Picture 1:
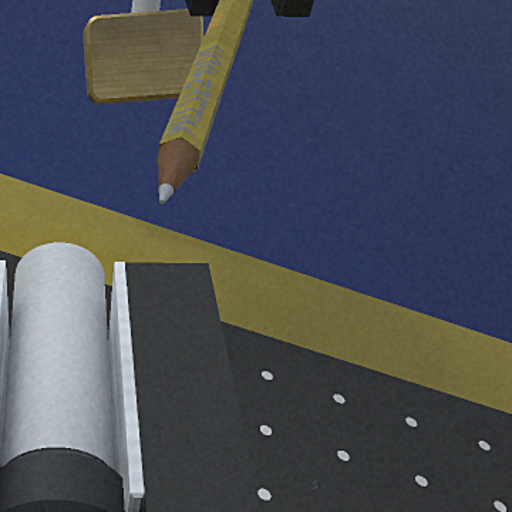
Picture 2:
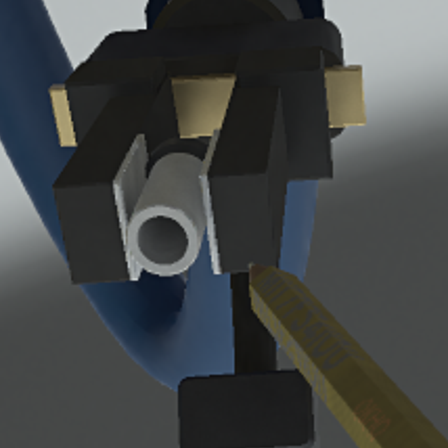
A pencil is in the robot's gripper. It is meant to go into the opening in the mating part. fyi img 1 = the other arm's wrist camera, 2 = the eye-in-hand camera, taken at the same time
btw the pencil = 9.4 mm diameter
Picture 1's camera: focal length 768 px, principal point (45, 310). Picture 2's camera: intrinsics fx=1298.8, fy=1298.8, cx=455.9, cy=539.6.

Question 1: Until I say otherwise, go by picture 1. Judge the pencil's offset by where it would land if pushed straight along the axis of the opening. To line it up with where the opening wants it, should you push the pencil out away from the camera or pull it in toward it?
Pull in
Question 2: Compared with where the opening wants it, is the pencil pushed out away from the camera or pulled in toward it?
Pushed out
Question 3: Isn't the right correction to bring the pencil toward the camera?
Yes
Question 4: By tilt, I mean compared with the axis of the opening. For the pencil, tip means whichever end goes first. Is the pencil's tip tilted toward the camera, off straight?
Yes.
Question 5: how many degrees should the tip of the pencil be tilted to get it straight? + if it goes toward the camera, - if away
-2.5°
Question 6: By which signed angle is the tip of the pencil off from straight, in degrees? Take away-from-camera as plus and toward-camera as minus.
-2.5°
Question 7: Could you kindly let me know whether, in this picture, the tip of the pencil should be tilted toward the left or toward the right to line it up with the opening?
The tip should be tilted toward the right.
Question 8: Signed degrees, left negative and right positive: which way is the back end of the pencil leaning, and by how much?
+16.6°
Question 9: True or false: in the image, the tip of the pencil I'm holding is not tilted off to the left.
False
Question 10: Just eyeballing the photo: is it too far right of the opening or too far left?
It's too far right.
